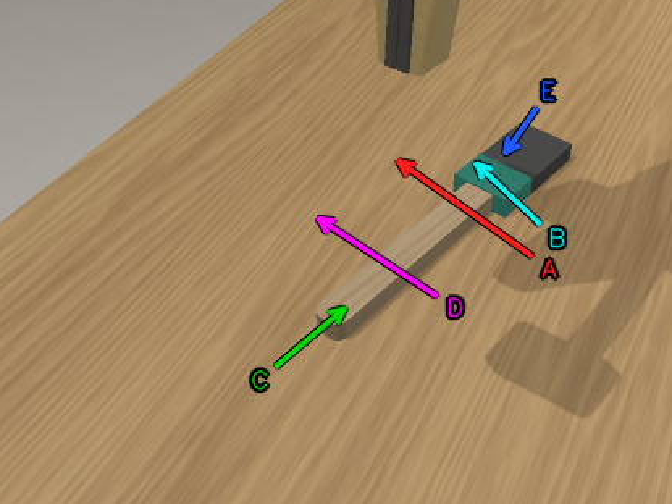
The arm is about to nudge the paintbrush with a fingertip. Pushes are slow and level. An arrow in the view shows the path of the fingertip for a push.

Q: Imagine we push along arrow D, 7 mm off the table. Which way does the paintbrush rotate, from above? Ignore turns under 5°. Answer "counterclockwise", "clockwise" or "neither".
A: clockwise
